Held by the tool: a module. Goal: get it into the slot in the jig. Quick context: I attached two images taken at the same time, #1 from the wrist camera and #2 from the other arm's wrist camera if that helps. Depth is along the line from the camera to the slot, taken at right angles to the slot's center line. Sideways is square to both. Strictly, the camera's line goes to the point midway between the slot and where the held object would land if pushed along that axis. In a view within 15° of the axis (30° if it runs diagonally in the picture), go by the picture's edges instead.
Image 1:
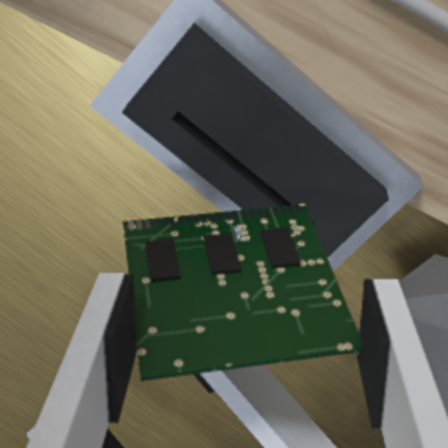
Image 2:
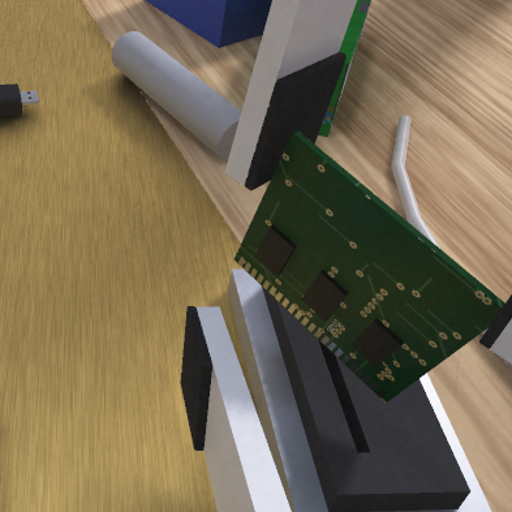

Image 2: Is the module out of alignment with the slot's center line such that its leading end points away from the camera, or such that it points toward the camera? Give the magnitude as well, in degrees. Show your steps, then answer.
If it were straight, the module would be seen about 45° from end-on
It's seen about 29° from end-on
Its rear end leans 45 - 29 = 16° toward the camera, so its leading end points away from the camera
Answer: away, 16 degrees
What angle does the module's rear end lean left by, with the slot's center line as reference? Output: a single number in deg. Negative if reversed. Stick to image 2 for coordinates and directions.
-10
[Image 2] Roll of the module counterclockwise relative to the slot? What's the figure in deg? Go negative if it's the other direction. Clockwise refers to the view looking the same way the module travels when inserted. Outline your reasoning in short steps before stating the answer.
Across its leading end, its midline runs from (237, 259) to (386, 399)
Matched to the slot, that would run from (292, 239) to (326, 424)
So it's rolled about 39° counterclockwise
Answer: 39
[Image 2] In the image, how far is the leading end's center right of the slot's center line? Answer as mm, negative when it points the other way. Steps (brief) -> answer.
Leading end at (308, 326), slot at (333, 366)
Gap along the axis ≈ 13.3 mm
Pushed straight in, it lands at (296, 362)
Its miss has a component of 36.2 px left
Scale that way ≈ 4.35 px/mm
Offset = 36.2 / 4.35 = 8.3 mm
Answer: -8.3
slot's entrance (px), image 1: (245, 172)
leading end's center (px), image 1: (215, 214)
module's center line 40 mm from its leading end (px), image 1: (246, 328)
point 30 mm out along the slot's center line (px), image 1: (236, 223)
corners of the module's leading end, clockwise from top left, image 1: (124, 220), (302, 203), (302, 208), (124, 225)
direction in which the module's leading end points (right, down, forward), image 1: [-0.21, -0.61, 0.77]
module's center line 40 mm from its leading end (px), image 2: (374, 243)
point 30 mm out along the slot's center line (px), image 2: (367, 278)
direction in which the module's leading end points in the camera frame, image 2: [-0.04, 0.48, 0.88]
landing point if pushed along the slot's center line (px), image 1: (220, 192)
